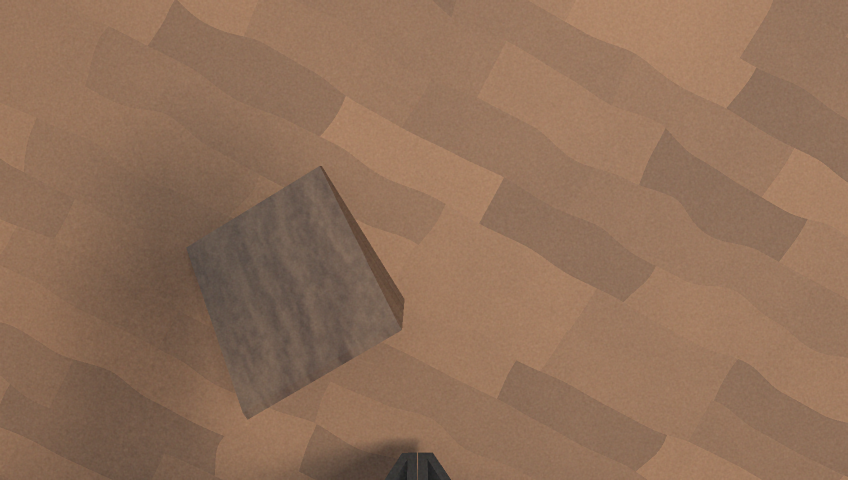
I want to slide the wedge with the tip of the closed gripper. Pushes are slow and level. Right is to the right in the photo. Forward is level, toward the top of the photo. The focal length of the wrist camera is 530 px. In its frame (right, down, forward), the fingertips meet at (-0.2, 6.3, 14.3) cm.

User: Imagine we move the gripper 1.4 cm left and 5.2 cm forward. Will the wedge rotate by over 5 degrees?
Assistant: Yes
